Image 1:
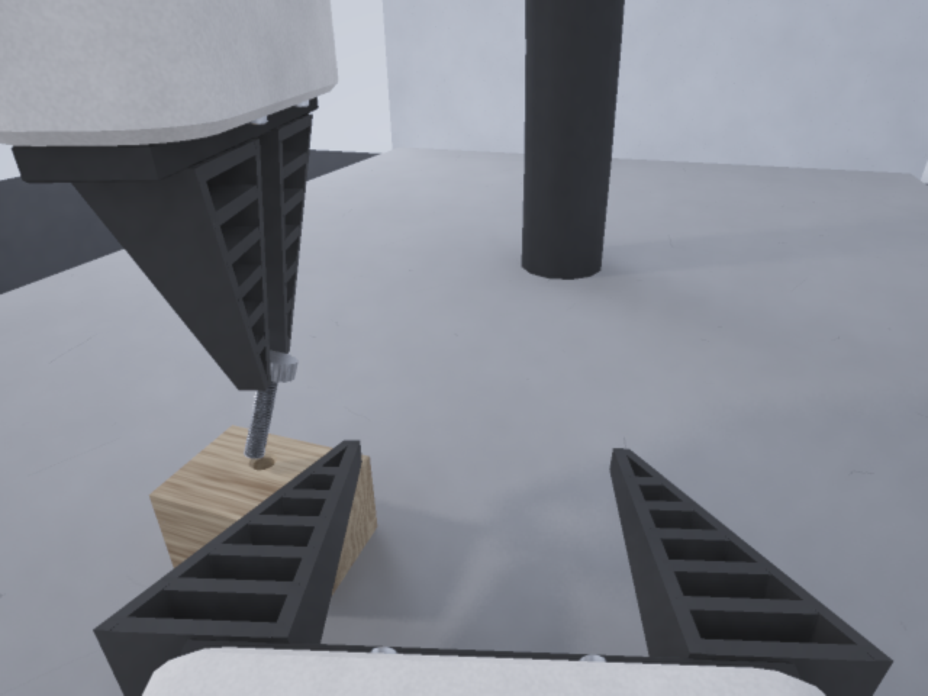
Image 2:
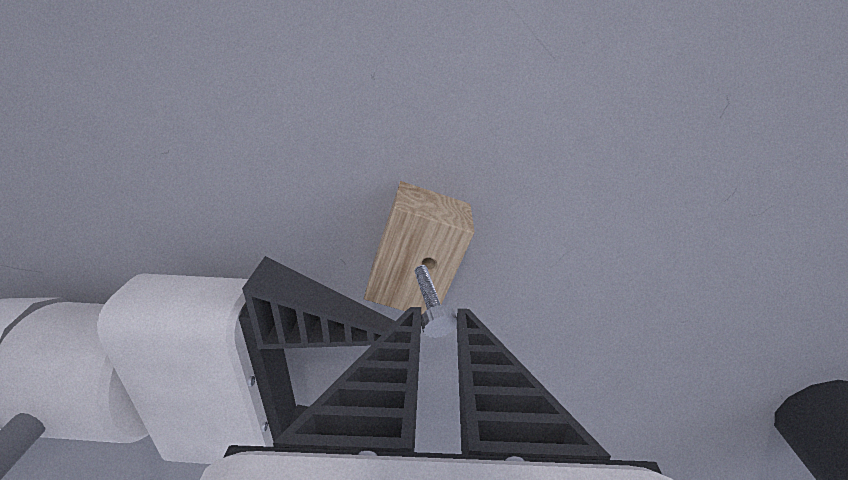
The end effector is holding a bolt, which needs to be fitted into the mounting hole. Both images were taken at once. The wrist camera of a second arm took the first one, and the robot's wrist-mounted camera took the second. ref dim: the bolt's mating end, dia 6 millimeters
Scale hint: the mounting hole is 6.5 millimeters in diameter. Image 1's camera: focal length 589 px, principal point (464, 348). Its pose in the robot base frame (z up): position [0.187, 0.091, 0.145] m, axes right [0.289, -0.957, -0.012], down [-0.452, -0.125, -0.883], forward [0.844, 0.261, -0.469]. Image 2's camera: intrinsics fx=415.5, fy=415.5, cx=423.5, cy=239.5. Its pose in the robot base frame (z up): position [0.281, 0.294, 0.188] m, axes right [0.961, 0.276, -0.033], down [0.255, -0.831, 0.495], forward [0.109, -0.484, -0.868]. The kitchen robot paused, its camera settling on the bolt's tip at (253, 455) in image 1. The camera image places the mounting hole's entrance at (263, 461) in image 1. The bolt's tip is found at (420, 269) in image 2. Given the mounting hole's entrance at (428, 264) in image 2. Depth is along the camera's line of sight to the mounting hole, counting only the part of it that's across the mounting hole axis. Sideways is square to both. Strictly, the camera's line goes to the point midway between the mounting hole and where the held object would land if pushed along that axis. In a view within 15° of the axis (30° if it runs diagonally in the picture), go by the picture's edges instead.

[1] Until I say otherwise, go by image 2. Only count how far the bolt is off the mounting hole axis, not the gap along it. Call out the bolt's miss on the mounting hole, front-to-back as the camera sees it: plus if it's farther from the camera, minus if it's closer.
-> -0.7 mm

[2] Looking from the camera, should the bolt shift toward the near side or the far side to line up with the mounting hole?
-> Far side

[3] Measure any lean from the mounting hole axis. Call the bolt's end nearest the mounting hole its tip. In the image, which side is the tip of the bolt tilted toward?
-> Left

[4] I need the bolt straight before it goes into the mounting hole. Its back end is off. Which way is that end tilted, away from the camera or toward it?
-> Away from the camera.
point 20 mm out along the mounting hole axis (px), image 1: (251, 407)
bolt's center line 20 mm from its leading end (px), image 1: (266, 392)
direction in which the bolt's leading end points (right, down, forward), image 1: [-0.24, 0.95, 0.18]
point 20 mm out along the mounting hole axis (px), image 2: (427, 291)
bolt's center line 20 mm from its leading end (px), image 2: (433, 304)
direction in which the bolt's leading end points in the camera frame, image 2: [-0.26, -0.68, 0.69]
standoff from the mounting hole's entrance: 5.0 mm
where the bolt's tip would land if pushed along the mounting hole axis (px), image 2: (421, 263)
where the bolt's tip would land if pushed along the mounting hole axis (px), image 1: (256, 468)

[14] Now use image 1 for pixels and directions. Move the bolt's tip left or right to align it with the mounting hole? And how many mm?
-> 2.2 mm right

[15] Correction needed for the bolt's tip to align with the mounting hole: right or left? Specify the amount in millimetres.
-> 2.2 mm right
